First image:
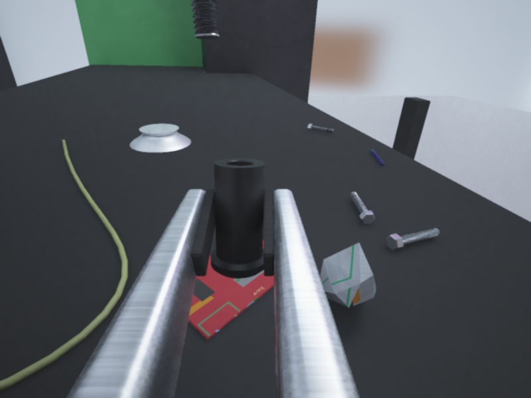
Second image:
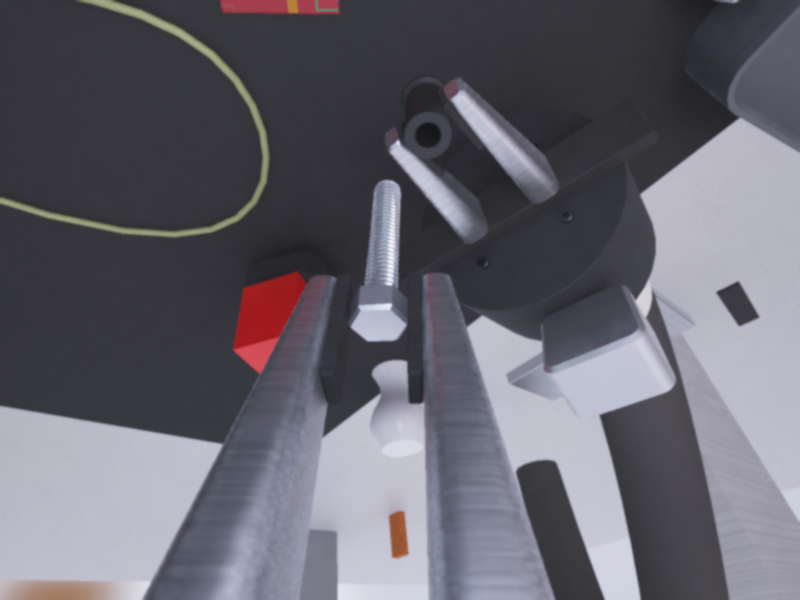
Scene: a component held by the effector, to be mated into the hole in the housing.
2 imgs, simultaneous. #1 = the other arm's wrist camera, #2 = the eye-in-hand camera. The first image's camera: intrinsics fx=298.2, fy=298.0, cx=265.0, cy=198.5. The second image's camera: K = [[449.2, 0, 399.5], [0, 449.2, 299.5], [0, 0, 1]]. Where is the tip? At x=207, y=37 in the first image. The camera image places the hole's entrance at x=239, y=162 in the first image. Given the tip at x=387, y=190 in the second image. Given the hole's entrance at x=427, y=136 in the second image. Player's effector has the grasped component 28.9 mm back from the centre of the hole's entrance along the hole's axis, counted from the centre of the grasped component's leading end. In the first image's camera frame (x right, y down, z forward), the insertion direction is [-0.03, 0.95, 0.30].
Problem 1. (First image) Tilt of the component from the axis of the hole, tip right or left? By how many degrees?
right, 4.4°
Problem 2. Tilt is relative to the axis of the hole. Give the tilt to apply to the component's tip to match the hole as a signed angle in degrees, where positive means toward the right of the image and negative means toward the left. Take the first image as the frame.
-4.4°
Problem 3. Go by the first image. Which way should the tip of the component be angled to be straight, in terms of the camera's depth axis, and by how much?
Toward the camera, 4.1°
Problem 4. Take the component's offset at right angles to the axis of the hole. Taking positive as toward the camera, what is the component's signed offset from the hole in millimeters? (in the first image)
-6.5 mm
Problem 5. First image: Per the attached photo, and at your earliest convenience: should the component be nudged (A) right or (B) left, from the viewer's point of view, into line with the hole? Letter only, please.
A
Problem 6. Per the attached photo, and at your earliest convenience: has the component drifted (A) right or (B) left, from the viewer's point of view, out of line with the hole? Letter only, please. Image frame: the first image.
B
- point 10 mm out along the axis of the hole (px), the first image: x=239, y=121
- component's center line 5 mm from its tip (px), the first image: x=204, y=13
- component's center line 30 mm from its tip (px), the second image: x=381, y=285
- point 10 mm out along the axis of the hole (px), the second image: x=428, y=151
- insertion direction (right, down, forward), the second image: [0.02, -0.67, 0.75]
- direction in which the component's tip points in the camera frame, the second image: [0.02, -0.74, 0.67]
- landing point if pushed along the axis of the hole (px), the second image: x=391, y=139
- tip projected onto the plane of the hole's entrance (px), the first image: x=210, y=157
